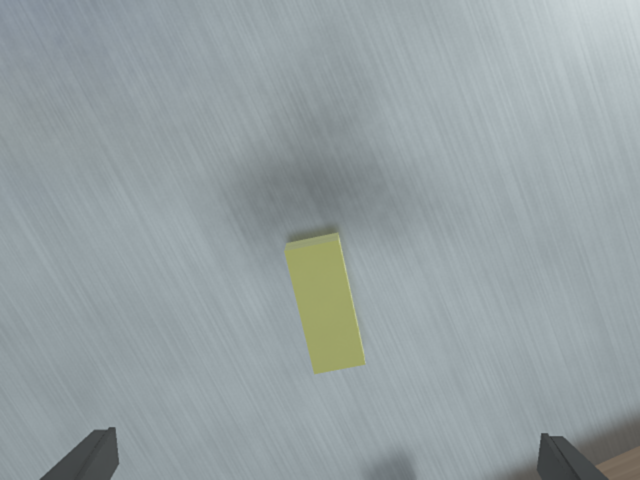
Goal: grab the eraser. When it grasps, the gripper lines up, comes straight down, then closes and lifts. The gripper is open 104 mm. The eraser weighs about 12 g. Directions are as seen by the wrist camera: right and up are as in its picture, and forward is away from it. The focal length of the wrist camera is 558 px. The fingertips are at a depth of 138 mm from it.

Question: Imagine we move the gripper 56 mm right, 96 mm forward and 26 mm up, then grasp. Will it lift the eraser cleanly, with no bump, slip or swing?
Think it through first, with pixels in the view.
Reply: Open fingertips: (334, 299) and (583, 301)
Their height above the table: 5 mm
Way in: a finger hits the eraser at (330, 316).
Answer: No

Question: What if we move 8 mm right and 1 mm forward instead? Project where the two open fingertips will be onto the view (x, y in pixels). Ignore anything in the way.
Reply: (152, 443) and (569, 449)

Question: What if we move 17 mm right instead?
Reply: (184, 444) and (605, 450)
